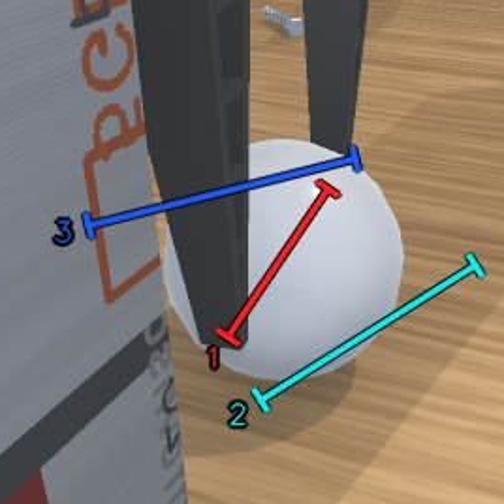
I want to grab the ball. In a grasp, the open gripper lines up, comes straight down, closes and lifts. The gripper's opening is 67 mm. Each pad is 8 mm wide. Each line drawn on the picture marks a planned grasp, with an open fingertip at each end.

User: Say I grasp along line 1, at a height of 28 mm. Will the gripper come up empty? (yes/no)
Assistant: no
